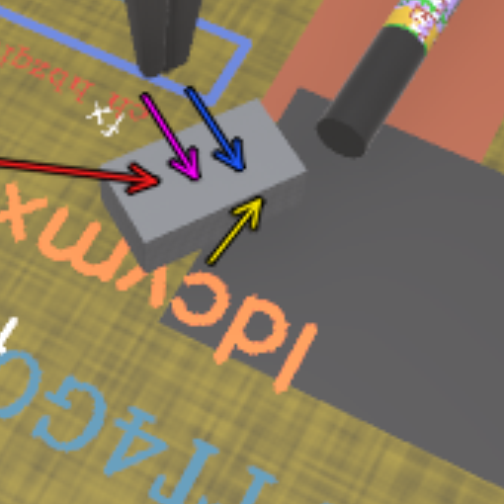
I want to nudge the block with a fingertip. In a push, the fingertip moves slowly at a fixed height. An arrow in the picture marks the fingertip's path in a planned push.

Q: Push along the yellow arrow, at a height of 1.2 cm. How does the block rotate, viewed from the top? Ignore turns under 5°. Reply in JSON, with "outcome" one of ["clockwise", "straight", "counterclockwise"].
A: {"outcome": "counterclockwise"}
